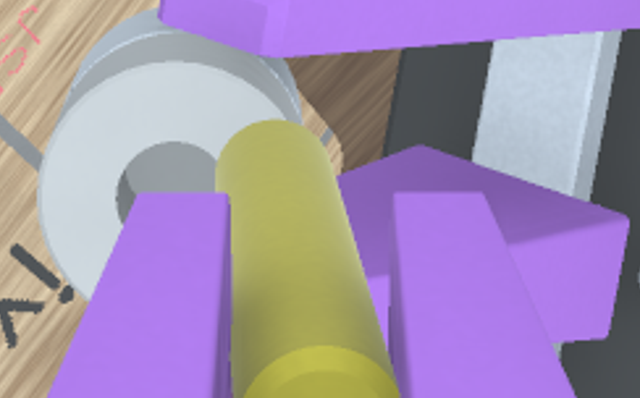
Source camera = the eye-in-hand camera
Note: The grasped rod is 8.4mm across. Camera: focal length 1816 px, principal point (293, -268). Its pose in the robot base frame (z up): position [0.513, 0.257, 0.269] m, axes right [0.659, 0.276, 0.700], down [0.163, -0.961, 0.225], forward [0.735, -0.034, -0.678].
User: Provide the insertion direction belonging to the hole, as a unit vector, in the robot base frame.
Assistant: [0.71, 0.00, -0.71]

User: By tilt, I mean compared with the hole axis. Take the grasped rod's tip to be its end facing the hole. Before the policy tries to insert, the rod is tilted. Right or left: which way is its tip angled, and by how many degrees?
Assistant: Left, 3 degrees

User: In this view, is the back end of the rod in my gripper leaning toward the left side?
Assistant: No

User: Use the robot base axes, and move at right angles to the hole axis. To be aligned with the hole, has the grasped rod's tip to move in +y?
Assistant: no

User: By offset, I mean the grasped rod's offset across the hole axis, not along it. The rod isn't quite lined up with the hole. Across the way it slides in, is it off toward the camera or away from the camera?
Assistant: toward

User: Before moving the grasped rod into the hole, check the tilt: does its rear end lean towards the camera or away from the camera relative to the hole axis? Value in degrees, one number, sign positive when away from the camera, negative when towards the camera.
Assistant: 1

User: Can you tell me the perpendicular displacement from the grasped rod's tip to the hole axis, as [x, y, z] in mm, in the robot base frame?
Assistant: [-4.2, -5.4, -4.3]

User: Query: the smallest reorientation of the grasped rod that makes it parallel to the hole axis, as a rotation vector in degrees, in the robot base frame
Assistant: [0, -3, 0]

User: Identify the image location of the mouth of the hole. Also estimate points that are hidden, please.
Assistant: (173, 198)

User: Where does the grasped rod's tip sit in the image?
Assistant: (273, 173)

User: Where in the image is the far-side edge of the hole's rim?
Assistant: (171, 255)

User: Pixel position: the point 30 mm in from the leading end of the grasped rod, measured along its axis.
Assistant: (305, 343)

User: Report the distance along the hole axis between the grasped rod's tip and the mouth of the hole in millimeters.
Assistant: 6 mm

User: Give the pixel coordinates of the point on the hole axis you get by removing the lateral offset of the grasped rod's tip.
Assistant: (170, 223)

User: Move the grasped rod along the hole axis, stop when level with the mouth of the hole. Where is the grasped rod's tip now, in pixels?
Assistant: (271, 150)
